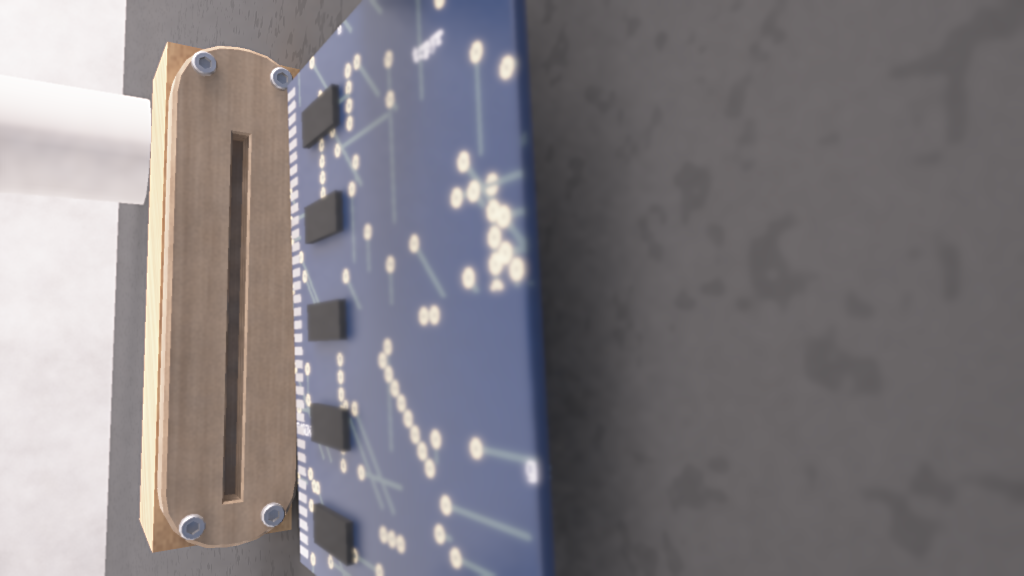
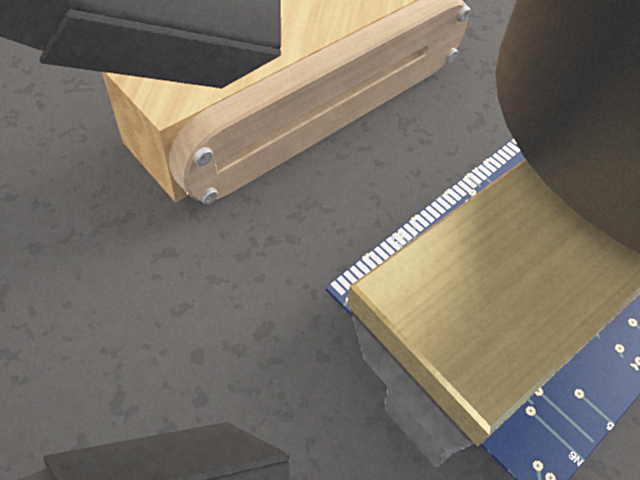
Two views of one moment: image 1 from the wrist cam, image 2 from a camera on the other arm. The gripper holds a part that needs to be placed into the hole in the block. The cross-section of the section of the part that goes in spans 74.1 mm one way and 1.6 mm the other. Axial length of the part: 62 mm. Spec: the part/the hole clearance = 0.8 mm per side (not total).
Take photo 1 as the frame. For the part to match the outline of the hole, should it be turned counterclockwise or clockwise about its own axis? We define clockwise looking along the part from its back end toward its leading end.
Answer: clockwise

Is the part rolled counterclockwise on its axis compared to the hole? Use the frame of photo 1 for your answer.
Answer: yes

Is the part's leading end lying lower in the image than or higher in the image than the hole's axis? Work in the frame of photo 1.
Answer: lower

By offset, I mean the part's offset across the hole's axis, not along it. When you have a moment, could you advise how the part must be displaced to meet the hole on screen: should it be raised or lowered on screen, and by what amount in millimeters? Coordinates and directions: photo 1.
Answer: Raised, 1.1 mm

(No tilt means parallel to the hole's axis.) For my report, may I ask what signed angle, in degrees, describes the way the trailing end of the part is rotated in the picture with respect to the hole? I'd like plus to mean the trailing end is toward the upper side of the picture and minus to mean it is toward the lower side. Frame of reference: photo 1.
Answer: +2°

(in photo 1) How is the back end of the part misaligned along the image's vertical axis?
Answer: Tilted up
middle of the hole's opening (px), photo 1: [237, 314]
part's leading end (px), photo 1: [298, 318]
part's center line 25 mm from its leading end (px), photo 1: [359, 310]
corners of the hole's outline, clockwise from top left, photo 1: [233, 133], [249, 135], [241, 499], [224, 502]
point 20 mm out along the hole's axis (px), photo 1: [260, 313]
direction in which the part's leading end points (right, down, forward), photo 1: [-0.56, 0.08, 0.82]
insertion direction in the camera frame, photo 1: [-0.56, 0.05, 0.83]
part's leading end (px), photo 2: [434, 201]
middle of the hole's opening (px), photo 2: [331, 104]
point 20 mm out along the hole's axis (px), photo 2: [380, 147]
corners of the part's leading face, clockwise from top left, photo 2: [330, 282], [522, 130], [520, 134], [329, 285]
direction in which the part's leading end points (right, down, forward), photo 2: [-0.67, -0.65, 0.37]
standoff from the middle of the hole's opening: 40.8 mm
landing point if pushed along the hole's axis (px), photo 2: [327, 108]
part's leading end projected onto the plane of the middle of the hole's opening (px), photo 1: [241, 319]

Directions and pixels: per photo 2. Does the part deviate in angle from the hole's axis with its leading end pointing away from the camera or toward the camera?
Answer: toward

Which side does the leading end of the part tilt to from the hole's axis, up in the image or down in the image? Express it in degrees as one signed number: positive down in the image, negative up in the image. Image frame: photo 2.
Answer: +1
